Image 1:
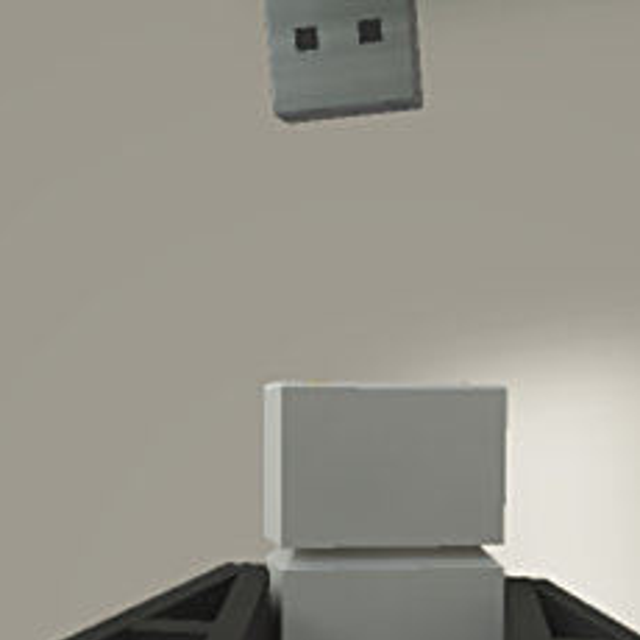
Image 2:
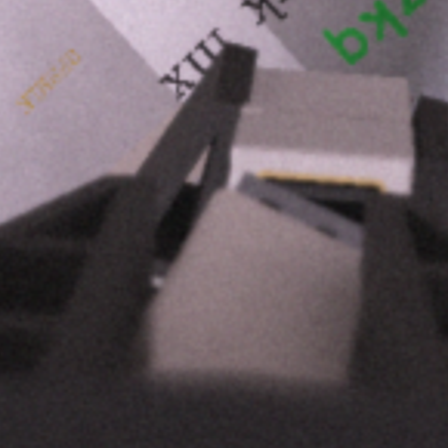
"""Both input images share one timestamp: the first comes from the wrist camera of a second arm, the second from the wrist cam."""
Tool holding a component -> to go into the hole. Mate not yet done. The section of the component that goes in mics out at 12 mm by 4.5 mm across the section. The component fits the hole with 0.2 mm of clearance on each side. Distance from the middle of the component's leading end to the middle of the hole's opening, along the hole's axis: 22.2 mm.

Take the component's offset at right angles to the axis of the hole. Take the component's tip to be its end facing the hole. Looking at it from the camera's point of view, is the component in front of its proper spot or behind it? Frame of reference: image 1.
behind
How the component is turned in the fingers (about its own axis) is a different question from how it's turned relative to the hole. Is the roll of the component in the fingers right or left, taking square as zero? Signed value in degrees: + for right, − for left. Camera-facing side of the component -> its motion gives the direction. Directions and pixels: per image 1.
-21
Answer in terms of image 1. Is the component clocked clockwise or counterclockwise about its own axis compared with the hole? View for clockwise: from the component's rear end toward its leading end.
Clockwise
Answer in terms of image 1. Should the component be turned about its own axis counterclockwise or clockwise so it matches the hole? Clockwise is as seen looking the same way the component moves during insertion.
Counterclockwise
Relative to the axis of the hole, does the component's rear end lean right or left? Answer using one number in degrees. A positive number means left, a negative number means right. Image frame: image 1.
5
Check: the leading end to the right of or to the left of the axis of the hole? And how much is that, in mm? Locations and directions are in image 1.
Left, 2.8 mm
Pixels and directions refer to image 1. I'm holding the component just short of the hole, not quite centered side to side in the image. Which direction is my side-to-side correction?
Rightward.
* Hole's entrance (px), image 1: x=382, y=383
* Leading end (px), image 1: x=349, y=112
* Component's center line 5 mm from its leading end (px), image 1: x=344, y=49
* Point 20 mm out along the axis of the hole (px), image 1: x=383, y=130
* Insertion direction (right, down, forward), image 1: [-0.01, 0.99, 0.17]
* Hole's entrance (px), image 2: x=319, y=203
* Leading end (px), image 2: x=295, y=220
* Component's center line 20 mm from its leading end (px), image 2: x=263, y=299
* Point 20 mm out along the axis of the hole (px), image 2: x=312, y=270
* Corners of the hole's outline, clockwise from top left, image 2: x=260, y=175, x=381, y=184, x=377, y=230, x=257, y=220
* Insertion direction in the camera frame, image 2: [0.05, -0.38, 0.92]
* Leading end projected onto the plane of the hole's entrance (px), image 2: x=305, y=150
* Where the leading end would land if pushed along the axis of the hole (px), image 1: x=349, y=384
